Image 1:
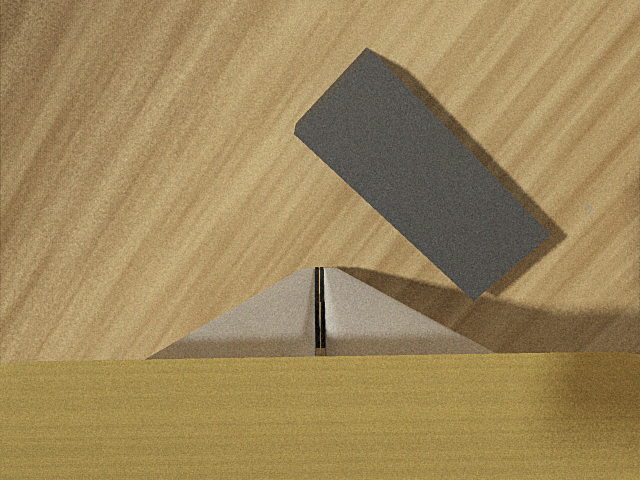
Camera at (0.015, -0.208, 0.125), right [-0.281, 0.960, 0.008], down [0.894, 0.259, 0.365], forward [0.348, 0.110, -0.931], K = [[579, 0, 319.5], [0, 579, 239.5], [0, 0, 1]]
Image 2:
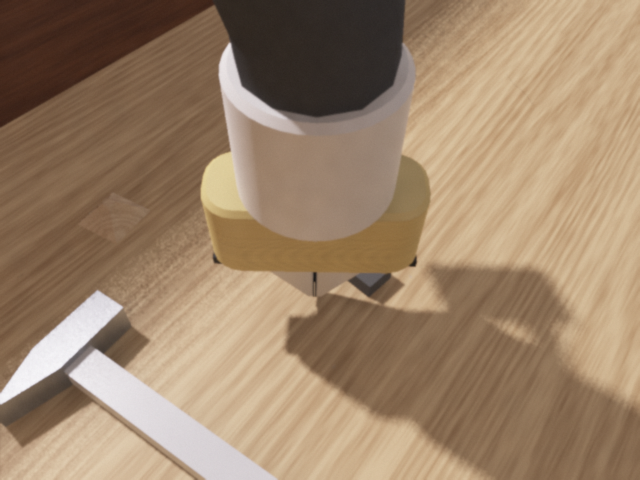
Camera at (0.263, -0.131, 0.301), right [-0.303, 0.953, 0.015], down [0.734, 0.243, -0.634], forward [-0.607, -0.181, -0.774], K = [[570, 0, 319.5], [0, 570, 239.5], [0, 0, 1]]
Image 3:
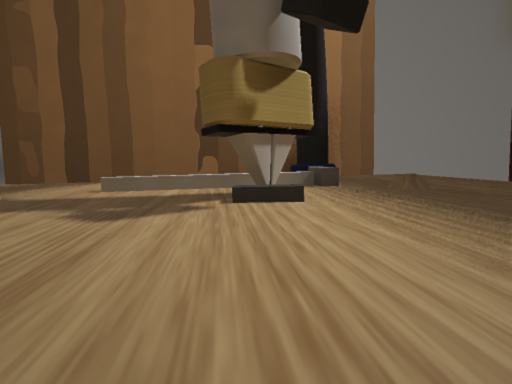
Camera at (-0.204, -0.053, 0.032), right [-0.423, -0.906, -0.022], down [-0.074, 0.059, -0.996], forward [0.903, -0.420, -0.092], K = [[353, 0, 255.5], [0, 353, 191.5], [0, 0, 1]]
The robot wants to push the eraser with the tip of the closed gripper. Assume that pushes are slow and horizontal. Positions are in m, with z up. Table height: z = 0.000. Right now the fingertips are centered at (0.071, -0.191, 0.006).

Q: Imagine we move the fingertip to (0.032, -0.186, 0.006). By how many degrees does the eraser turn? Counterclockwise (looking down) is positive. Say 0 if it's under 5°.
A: -38
